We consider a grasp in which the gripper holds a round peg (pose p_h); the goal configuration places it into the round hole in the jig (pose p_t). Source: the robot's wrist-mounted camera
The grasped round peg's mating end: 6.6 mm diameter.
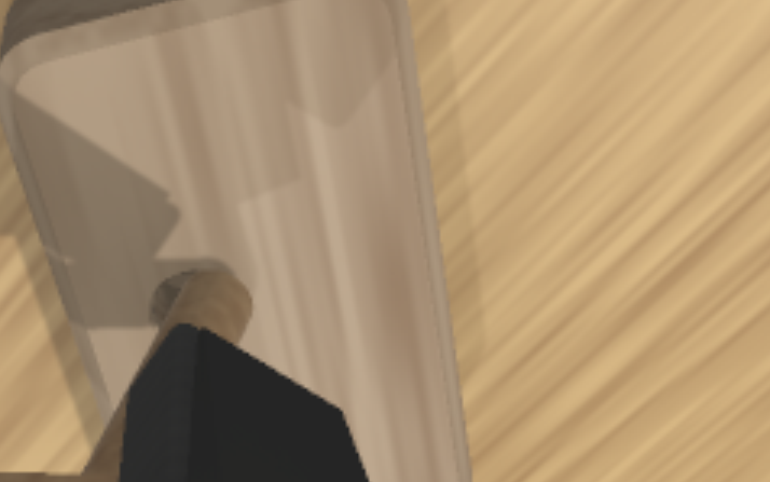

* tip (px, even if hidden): (218, 299)
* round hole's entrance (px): (193, 311)
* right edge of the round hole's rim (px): (232, 307)
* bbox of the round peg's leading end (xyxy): [188, 271, 249, 326]
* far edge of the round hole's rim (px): (197, 346)
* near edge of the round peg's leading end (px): (215, 271)
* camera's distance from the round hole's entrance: 12.9 cm
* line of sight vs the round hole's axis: 29 degrees
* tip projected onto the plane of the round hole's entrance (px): (218, 293)
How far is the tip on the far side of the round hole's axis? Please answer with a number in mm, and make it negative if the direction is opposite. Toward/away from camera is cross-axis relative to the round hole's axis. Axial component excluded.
-1.6
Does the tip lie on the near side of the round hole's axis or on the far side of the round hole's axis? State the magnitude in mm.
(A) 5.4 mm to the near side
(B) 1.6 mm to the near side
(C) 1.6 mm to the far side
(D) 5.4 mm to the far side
B
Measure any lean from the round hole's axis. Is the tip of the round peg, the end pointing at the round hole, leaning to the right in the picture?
Yes
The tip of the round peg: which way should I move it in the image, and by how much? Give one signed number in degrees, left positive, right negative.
20°
